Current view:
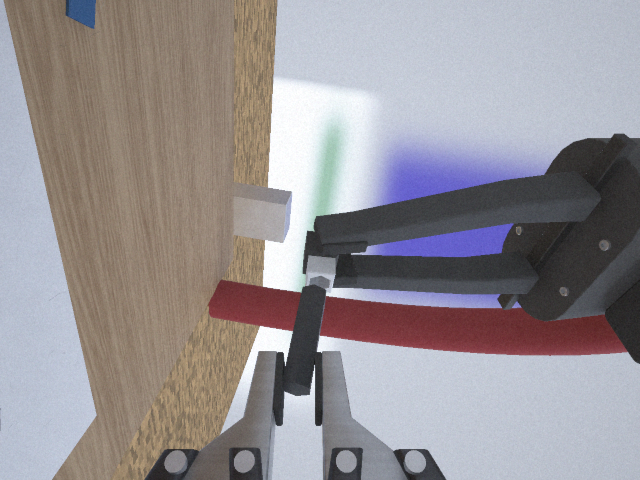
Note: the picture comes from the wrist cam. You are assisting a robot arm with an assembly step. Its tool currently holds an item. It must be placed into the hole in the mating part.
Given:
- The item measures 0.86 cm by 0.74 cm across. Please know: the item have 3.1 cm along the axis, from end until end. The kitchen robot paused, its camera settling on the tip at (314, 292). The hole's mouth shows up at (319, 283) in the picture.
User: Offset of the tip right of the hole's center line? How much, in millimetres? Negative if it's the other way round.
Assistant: -1.8

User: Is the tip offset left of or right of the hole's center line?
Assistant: Left

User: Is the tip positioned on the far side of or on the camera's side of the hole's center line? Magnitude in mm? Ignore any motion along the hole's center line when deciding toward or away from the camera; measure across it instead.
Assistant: Camera's side, 33.4 mm

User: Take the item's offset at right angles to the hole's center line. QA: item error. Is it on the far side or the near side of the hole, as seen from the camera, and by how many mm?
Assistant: Near side, 33.4 mm

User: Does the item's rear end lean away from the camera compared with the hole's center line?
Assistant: Yes

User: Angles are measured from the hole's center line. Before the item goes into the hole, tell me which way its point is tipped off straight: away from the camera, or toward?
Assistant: Toward

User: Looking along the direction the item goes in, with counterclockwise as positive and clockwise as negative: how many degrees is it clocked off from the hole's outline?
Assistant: 6°

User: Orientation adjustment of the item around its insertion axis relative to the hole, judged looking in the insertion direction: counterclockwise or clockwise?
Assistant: clockwise

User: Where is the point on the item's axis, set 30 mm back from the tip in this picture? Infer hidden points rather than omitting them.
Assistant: (296, 384)

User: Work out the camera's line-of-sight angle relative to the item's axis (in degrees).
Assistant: 55°

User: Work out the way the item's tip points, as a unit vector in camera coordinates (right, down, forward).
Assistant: [0.15, -0.73, 0.67]

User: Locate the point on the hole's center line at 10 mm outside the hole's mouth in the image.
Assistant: (319, 302)

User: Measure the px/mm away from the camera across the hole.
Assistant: 1.5

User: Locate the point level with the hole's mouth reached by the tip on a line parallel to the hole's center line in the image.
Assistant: (317, 225)

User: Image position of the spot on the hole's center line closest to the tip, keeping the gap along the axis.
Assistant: (317, 348)

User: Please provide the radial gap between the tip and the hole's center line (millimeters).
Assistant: 33.4 mm
